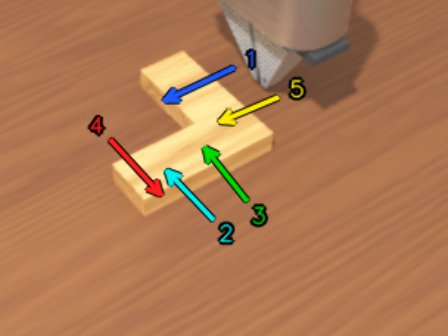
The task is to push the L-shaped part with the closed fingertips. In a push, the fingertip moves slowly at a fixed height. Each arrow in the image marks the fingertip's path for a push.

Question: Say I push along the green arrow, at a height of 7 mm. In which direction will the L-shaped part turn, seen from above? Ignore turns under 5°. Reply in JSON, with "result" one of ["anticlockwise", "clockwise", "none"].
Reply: {"result": "none"}
